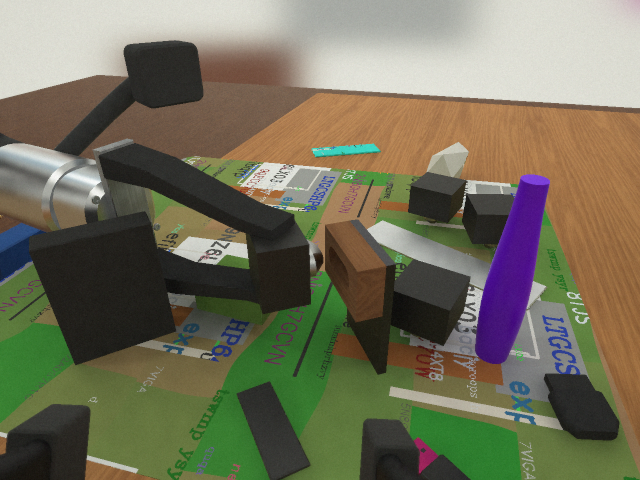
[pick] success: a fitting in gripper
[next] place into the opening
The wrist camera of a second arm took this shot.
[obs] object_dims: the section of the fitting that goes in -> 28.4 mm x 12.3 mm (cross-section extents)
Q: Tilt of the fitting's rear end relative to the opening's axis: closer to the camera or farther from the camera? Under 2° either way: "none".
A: none
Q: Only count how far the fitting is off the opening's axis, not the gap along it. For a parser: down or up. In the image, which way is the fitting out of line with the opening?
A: up
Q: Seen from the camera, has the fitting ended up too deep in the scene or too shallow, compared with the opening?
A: Too deep
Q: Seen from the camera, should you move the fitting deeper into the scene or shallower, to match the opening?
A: Shallower
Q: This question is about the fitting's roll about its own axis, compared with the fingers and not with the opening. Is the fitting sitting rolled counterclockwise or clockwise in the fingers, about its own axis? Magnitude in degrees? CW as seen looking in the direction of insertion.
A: 0°
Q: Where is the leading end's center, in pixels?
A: (319, 253)
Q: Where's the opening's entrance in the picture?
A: (338, 267)
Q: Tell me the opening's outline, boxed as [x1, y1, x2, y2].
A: [329, 246, 348, 289]
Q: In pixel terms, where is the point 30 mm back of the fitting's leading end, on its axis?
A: (261, 264)
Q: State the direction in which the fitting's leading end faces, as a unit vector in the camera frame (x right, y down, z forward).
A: [0.95, -0.16, 0.26]
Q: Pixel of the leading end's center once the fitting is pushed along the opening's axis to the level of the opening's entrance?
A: (330, 251)
